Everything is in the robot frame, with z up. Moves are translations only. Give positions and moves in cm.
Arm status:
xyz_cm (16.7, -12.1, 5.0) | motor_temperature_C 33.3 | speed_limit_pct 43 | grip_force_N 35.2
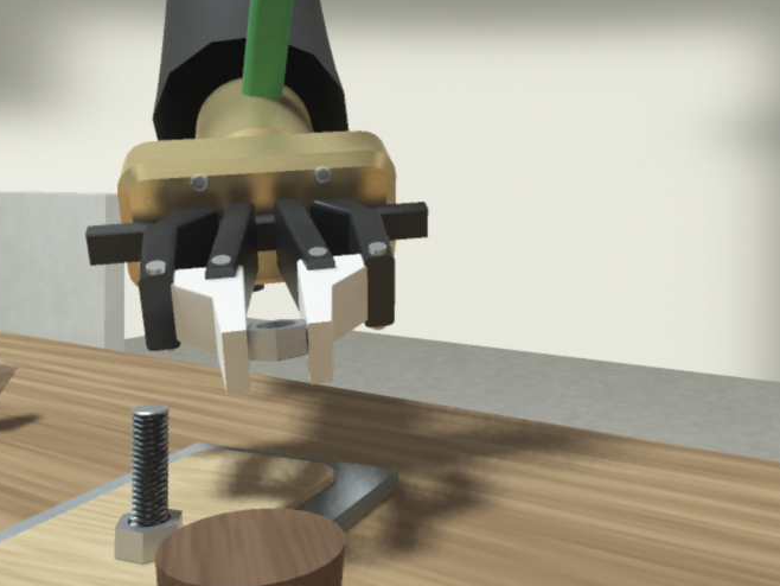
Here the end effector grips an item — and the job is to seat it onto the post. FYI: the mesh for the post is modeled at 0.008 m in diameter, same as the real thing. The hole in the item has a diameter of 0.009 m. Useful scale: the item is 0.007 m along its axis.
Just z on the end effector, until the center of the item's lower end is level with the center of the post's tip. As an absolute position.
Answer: (16.7, -12.1, 3.9)
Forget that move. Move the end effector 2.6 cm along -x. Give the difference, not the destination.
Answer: (-2.6, 0.0, 0.0)
